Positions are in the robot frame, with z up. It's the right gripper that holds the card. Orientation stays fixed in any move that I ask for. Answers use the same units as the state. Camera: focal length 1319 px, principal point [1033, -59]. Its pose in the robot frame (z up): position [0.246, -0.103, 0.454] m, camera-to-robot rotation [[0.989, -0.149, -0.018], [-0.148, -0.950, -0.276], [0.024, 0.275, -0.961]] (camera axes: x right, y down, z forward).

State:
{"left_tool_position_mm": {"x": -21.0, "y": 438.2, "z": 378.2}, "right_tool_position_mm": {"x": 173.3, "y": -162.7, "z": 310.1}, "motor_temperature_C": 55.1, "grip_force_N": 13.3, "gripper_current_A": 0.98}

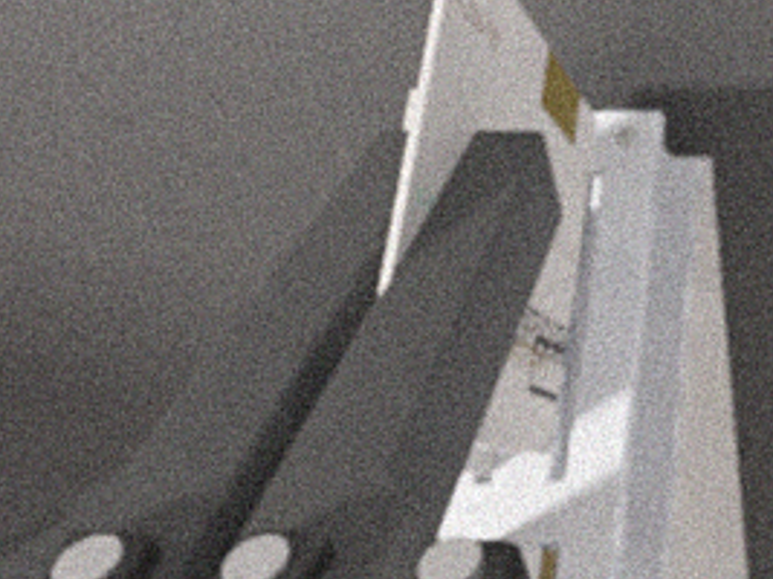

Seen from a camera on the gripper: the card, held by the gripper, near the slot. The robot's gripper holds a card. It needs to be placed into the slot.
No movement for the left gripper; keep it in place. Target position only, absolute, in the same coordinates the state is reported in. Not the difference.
{"x": -21.0, "y": 438.2, "z": 378.2}

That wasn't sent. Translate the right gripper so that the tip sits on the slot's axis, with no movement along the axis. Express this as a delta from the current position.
{"x": -8.6, "y": 0.7, "z": 0.4}
